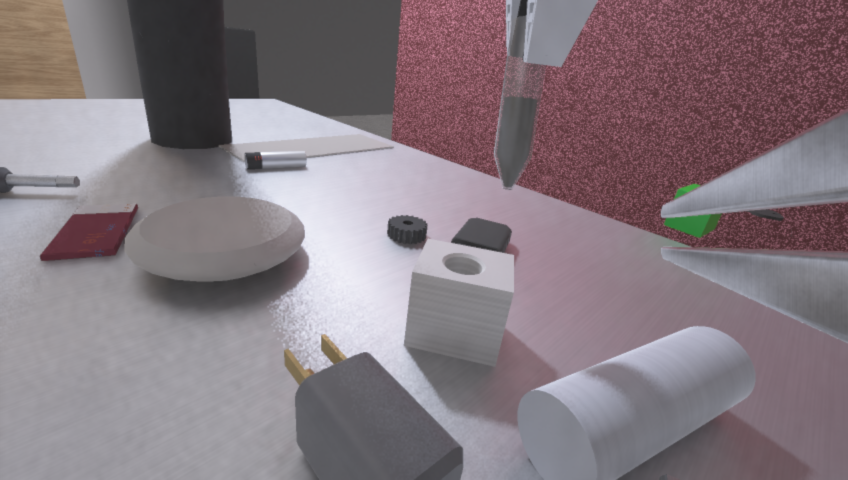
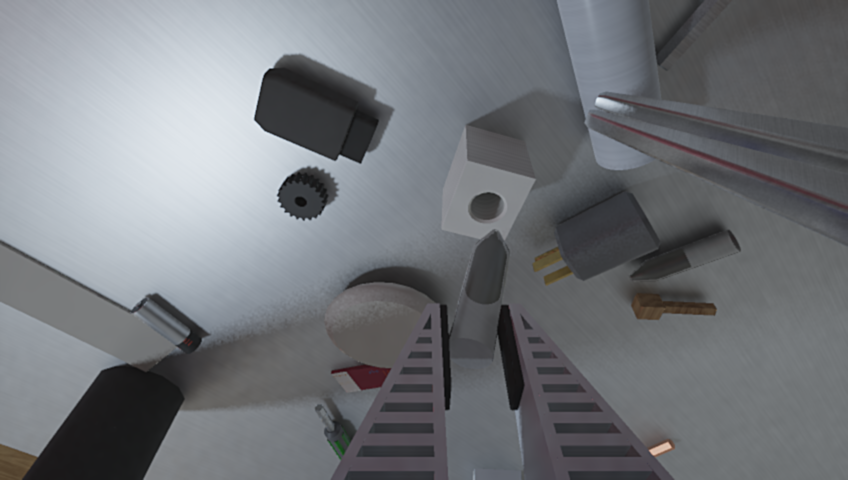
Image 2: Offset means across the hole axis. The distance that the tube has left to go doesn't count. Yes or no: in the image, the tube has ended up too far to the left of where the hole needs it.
No
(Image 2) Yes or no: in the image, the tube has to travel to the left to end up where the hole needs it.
Yes
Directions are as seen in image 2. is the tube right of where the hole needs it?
yes
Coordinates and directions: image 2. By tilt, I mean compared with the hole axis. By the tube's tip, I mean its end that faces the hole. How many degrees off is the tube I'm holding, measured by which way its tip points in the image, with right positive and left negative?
12°
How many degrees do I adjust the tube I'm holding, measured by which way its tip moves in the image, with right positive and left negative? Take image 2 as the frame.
-12°
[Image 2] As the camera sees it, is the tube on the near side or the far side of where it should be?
the near side
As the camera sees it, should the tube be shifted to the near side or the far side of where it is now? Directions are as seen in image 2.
the far side
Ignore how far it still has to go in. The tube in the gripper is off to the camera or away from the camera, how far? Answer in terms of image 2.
To the camera, 11.0 mm.
